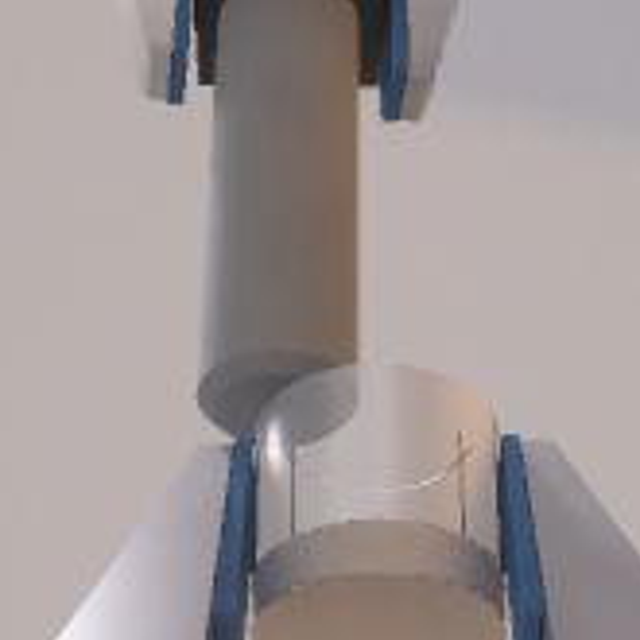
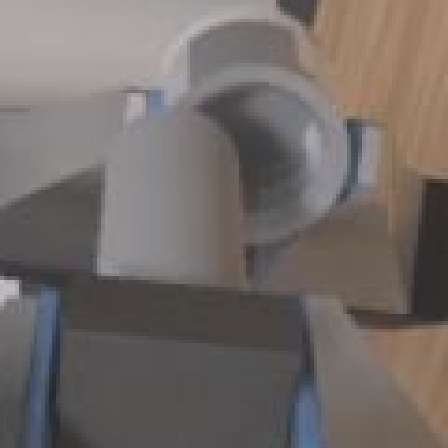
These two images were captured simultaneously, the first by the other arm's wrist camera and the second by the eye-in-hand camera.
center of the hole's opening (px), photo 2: (253, 156)
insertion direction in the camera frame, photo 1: [0.00, 0.84, -0.55]
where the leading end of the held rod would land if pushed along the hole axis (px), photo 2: (172, 158)
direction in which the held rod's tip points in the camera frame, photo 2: [0.01, -0.45, 0.89]
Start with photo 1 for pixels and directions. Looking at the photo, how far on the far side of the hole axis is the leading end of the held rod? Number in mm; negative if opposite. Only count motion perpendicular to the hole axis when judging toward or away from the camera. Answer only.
-1.5
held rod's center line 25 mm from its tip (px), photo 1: (282, 227)
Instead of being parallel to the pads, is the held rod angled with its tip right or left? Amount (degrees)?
0 degrees
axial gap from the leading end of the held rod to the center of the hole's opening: 1.8 mm
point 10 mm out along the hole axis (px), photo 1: (376, 358)
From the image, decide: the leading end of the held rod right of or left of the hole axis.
left
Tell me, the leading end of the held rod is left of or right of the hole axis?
left
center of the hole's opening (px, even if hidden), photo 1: (377, 435)
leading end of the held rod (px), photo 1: (277, 411)
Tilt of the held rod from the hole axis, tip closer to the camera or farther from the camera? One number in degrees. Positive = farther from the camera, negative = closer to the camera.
0
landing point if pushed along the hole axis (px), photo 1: (277, 426)
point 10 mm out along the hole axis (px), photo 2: (255, 186)
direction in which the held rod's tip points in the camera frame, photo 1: [0.00, 0.84, -0.55]
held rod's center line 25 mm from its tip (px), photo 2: (171, 246)
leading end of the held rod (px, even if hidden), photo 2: (172, 163)
